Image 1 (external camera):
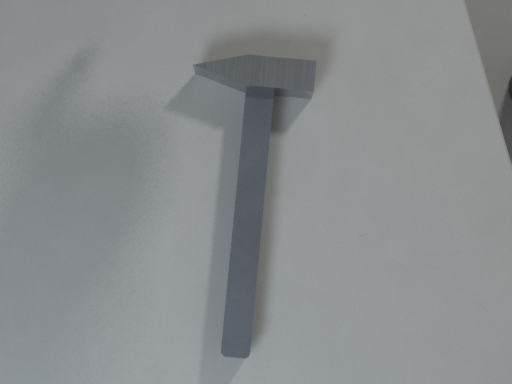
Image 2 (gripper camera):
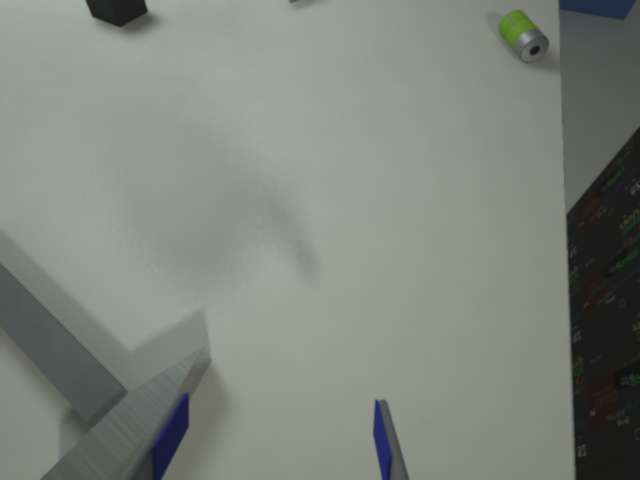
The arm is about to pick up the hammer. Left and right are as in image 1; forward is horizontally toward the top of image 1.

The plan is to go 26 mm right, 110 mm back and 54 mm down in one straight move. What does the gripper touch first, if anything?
The hammer
